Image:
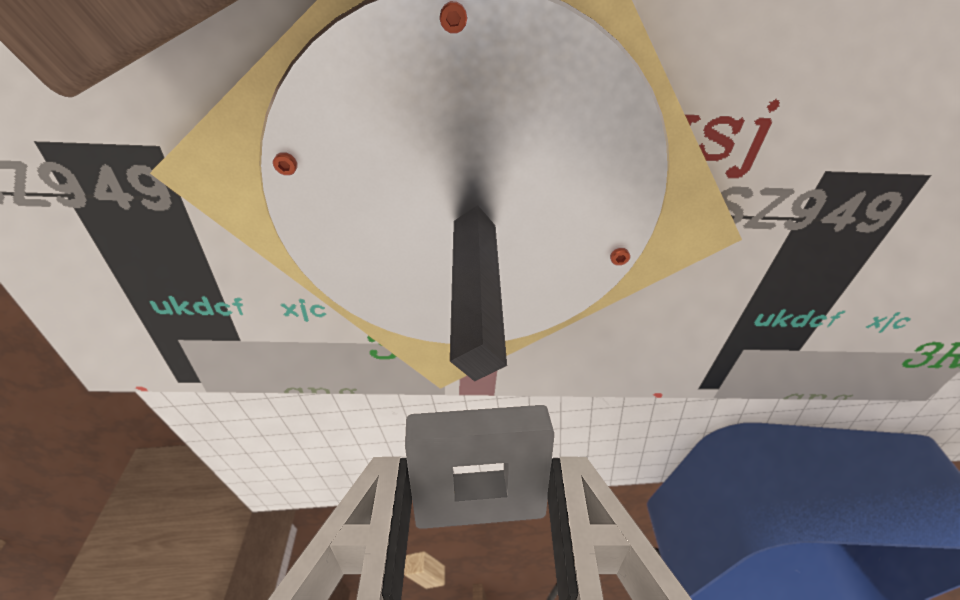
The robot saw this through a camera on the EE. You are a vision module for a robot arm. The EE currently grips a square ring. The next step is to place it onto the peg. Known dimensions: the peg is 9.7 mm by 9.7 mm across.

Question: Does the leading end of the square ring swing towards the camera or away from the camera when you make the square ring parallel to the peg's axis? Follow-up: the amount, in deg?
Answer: towards, 10°
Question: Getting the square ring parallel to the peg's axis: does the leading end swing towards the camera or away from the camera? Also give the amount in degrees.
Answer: towards, 10°
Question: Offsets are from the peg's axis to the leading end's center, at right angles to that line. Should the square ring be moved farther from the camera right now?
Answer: Yes
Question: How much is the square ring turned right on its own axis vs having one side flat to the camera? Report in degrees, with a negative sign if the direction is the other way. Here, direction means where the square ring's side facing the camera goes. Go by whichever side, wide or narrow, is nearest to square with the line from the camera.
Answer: +3
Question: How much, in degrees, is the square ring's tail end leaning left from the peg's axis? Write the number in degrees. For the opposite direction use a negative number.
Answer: -4
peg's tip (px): (478, 363)
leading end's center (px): (478, 455)
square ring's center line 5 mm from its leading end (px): (480, 476)
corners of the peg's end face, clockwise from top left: (449, 361), (482, 344), (507, 365), (474, 381)
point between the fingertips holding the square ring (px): (480, 472)
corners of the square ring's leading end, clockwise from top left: (405, 413), (547, 403), (539, 491), (417, 501)
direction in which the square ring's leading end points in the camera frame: [-0.09, -0.54, 0.83]
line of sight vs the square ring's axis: 51°
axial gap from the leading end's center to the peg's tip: 24.1 mm
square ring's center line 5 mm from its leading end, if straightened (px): (478, 479)
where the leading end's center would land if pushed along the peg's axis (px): (476, 361)
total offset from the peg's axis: 1.0 mm
